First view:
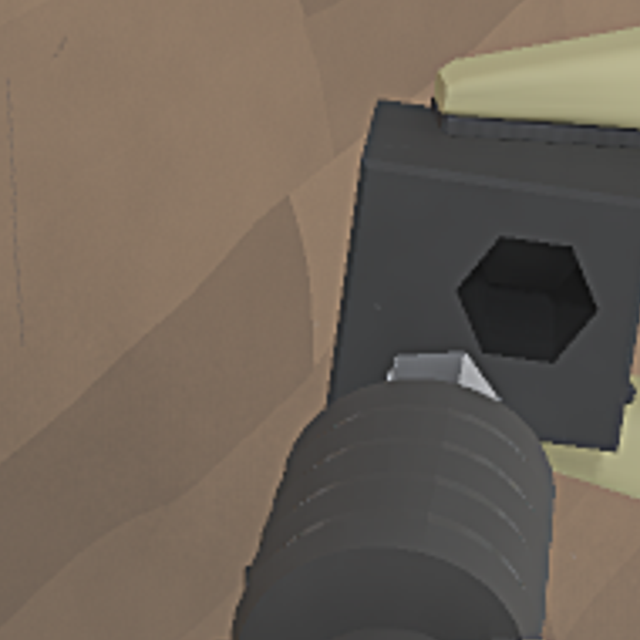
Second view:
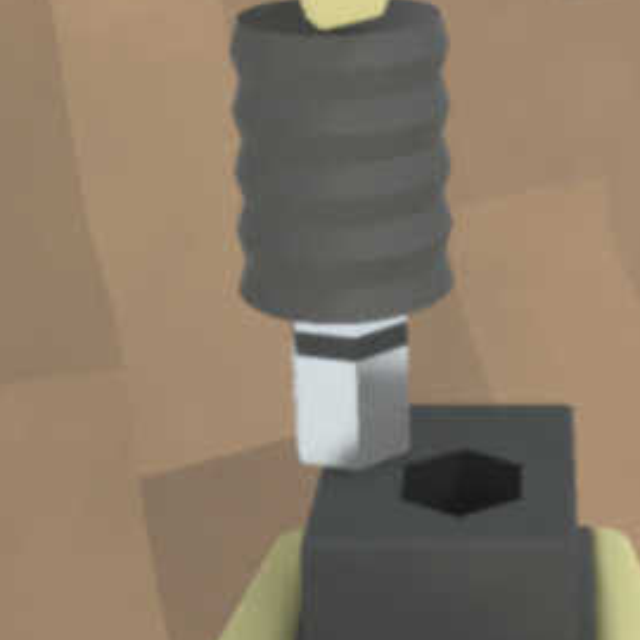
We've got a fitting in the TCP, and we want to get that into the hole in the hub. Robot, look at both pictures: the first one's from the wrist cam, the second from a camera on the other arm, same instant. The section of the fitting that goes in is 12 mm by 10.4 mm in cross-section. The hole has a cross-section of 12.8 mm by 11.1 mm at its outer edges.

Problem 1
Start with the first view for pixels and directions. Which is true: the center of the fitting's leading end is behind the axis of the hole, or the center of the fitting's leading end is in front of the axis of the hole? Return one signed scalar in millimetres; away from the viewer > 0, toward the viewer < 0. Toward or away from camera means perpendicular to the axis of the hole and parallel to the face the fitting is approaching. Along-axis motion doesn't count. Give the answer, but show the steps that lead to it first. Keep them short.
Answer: The first view: tip at [436, 405], hole at [527, 300]
The second view: tip at [352, 444], hole at [461, 481]
Let g be the gap along the axis, d the offset away from the first view's camera, and s the offset to the right in the first view
s ≈ -7.1 mm
In the first view it looks 9.5 mm out along the axis: 0.38 g + 0.92 d + 0.04 s = 9.5
In the second view it looks 3.7 mm out along the axis: 0.88 g - 0.48 s = 3.7
Solving: g = 0.3 mm, d = 10.5 mm
Answer: +10.5

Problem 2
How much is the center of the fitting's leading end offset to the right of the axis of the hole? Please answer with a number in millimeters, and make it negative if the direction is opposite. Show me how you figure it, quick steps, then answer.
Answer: Tip at [436, 405], hole at [527, 300]
Gap along the axis ≈ 0.4 mm
Pushed straight in, it lands at [437, 403]
Its miss has a component of 80.1 px to the left
Scale that way ≈ 11.21 px/mm
Offset = 80.1 / 11.21 = 7.1 mm
Answer: -7.1

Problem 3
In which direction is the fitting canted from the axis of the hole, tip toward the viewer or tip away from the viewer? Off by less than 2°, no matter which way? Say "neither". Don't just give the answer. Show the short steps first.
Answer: Tip at [436, 405]
30 mm back along its center line: [400, 578]
If it were straight, that would be at [413, 577]
The difference has a component of 2.9 px away from the viewer
At about 12.09 px/mm, that's 2.9 / 12.09 = 0.2 mm
Its back end leans asin(0.2 / 30) = 0° that way
Answer: neither

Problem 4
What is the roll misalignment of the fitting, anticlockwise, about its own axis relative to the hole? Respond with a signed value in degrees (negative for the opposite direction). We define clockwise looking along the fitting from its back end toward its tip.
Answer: +13

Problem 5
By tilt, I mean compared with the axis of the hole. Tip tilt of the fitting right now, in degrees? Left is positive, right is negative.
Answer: -2°

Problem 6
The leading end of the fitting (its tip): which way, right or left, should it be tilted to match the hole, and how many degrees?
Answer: Left, 2°
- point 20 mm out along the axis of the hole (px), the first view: [522, 398]
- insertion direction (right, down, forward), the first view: [0.00, -0.17, 0.98]
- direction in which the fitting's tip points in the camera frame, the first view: [0.03, -0.18, 0.98]
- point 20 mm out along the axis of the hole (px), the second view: [459, 277]
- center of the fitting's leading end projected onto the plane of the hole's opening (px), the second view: [352, 447]
